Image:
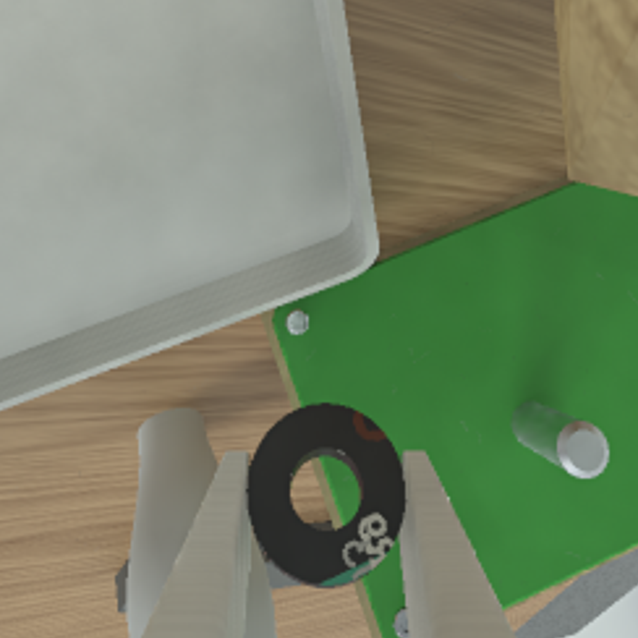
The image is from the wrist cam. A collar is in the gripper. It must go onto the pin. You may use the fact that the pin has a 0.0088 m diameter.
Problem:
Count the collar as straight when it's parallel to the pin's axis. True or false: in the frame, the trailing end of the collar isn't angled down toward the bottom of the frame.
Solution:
True

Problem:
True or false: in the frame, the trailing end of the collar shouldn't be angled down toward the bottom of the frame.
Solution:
False

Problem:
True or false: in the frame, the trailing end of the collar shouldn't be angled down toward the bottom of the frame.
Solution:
False

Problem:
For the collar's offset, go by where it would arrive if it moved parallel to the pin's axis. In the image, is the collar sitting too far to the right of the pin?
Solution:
No

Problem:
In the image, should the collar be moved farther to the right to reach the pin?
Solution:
Yes

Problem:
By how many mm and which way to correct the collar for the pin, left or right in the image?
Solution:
44.3 mm right

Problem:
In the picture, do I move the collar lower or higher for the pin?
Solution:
Move it higher in the picture.

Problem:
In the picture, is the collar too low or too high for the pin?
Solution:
It's too low in the picture.
